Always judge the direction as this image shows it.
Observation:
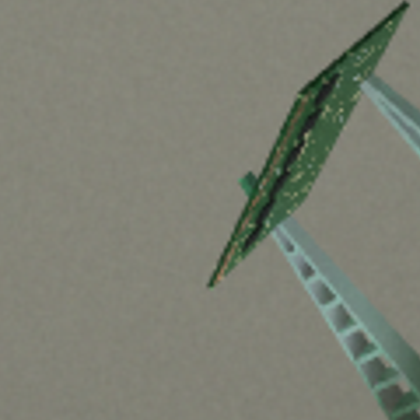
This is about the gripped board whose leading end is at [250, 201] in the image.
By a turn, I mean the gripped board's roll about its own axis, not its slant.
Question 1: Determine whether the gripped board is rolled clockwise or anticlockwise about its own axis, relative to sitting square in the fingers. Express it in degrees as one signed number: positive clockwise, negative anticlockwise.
-16
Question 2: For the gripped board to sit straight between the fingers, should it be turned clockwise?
yes
